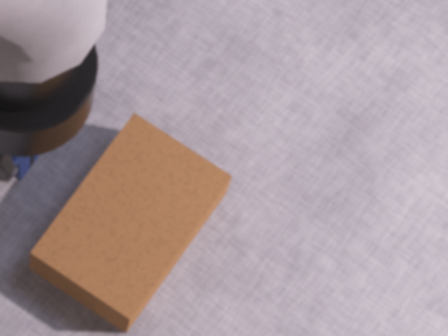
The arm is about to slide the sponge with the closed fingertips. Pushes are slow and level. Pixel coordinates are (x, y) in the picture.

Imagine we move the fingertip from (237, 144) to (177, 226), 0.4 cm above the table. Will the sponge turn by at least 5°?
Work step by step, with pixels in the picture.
In the picture, it goes mostly down.
The center of mass is at (130, 222). Projected to the push's height, it's at (128, 228).
The push's line passes right of the center of mass.
Pushing down, right of the center of mass, turns it clockwise.
Answer: Yes.
